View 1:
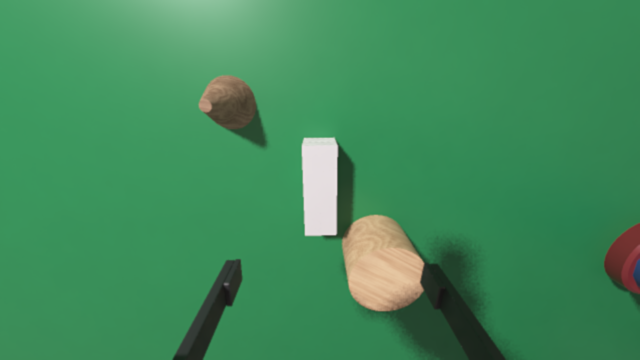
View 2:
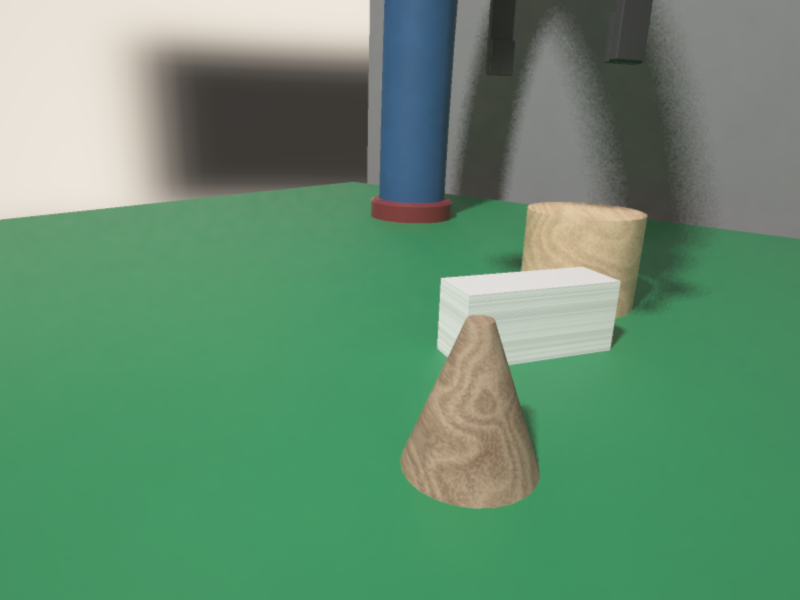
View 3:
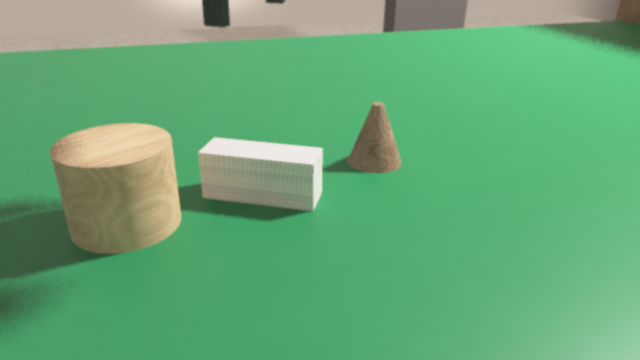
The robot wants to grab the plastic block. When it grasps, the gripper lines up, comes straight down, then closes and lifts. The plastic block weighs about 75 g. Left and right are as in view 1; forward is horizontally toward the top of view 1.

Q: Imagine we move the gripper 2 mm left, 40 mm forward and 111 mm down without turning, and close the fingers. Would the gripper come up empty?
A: No

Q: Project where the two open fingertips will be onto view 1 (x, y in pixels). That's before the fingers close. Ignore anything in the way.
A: (272, 142) and (373, 145)

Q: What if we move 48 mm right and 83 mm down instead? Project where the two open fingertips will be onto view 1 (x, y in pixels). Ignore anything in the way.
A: (331, 198) and (438, 201)

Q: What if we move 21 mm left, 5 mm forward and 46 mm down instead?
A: (230, 214) and (363, 217)

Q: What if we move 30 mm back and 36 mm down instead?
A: (262, 268) and (393, 270)

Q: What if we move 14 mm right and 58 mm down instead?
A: (284, 213) and (407, 216)

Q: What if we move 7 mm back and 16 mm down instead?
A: (251, 260) and (408, 263)

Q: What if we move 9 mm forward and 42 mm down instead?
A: (259, 211) and (396, 214)

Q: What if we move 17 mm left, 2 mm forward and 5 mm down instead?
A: (210, 258) and (385, 262)
